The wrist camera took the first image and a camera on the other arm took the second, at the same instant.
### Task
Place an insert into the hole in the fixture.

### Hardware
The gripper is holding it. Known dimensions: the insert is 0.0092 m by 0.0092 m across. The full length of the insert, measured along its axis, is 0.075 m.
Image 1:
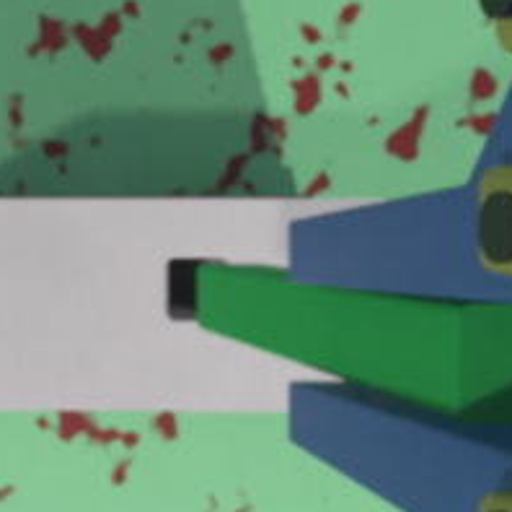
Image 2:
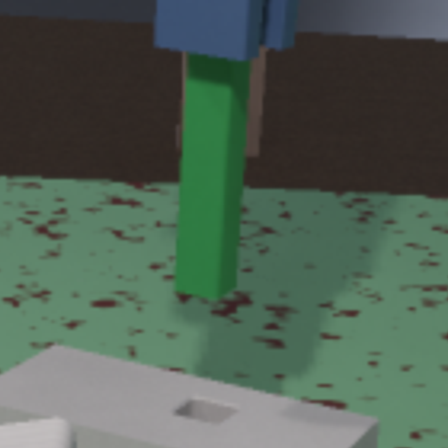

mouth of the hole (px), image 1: (198, 288)
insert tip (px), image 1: (230, 296)
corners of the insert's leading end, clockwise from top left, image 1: (197, 263), (264, 263), (263, 329), (197, 329)
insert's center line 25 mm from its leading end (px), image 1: (293, 311)
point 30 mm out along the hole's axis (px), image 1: (259, 299)
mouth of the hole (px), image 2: (205, 409)
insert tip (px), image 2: (205, 288)
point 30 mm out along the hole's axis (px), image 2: (216, 254)
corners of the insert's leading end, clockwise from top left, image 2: (171, 290), (193, 277), (238, 286), (217, 300)
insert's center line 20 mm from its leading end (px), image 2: (211, 183)
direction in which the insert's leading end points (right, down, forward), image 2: [-0.07, 0.98, 0.18]
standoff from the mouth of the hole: 23.1 mm
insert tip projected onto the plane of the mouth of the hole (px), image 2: (196, 407)
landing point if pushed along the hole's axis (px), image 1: (187, 288)
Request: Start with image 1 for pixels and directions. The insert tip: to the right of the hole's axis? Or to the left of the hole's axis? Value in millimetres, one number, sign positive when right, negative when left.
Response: -1.8
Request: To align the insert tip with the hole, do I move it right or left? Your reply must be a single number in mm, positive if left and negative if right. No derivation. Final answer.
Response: -1.8
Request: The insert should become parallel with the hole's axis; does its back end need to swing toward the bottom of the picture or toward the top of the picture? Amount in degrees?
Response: up, 1 degree
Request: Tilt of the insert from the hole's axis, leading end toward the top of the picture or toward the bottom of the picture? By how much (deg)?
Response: up, 1 degree
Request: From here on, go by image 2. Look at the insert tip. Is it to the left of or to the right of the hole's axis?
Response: left
